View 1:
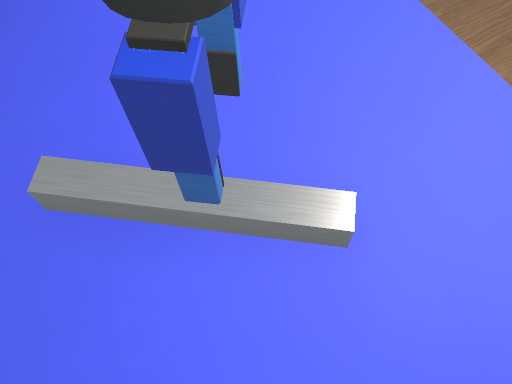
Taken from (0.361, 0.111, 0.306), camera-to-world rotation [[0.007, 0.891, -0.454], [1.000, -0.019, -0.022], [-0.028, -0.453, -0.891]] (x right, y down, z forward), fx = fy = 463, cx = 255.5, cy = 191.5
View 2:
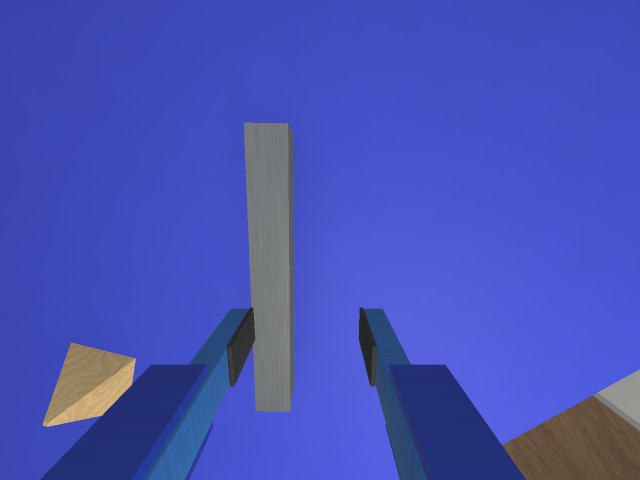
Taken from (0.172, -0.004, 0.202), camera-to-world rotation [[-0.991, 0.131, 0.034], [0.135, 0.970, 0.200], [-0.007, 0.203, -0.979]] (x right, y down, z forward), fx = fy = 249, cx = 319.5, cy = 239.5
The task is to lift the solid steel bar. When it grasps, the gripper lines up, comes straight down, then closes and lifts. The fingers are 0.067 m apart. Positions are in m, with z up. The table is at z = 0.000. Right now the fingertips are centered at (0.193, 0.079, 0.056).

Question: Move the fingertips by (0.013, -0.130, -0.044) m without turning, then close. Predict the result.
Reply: It swings in the fingers, since they grip too far from its center of mass.

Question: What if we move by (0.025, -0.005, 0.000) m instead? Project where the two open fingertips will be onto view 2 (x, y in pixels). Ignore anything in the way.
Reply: (215, 320) and (319, 320)

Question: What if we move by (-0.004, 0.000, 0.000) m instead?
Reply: (260, 322) and (364, 322)
